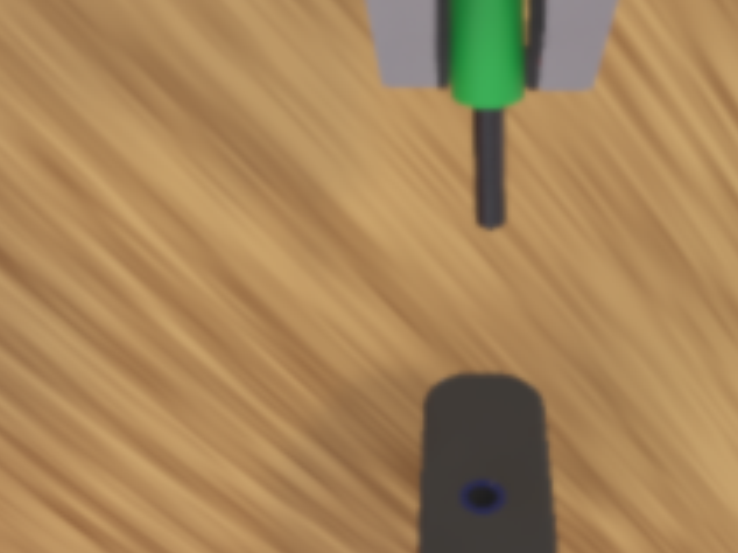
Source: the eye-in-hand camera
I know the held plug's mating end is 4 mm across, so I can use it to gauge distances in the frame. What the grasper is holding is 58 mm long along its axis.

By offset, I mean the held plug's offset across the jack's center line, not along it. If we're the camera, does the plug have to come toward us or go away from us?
toward us
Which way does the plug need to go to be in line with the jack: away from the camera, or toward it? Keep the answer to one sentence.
It needs to go toward the camera.
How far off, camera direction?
3.2 mm too far from the camera.
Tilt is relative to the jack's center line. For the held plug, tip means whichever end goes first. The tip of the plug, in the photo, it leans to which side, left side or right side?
right
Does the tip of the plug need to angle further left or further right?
Further left
